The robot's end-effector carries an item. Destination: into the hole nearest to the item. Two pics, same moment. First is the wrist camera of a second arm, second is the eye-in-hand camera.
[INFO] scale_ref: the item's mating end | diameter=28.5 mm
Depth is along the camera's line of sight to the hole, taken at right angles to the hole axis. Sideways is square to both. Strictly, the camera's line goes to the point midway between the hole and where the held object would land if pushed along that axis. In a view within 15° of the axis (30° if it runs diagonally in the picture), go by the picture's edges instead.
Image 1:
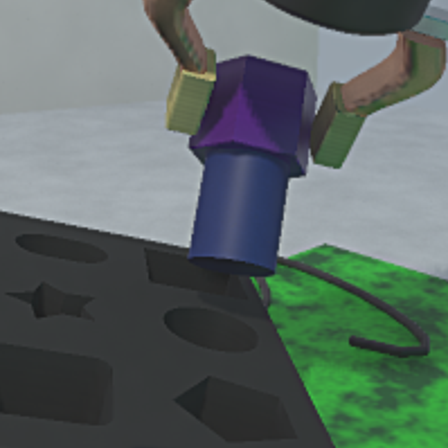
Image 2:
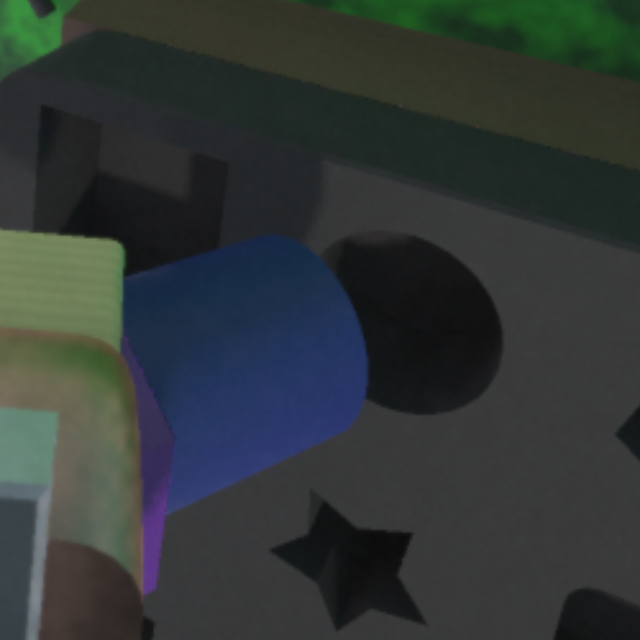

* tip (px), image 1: (231, 267)
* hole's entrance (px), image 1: (211, 328)
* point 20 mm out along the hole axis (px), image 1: (228, 269)
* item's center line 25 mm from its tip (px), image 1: (243, 192)
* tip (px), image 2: (292, 334)
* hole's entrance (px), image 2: (397, 323)
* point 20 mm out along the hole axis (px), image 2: (361, 398)
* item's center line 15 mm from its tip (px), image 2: (210, 365)
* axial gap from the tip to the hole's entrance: 17 mm
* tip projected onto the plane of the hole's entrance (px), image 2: (328, 277)
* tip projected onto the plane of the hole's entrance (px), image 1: (218, 315)

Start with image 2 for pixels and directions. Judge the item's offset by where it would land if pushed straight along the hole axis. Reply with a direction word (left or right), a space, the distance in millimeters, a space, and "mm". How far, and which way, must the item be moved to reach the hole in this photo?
right 12 mm

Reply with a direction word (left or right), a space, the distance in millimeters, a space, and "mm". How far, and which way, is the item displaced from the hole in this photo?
left 12 mm

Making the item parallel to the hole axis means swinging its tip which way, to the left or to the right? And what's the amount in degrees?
left, 27°

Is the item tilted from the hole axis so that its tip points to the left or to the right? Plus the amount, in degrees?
right, 27°

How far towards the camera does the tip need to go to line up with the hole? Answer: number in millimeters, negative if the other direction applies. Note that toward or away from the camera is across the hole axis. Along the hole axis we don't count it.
-1

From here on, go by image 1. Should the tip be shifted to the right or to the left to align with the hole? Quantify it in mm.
left, 1 mm

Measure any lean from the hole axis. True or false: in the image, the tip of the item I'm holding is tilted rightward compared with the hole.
True
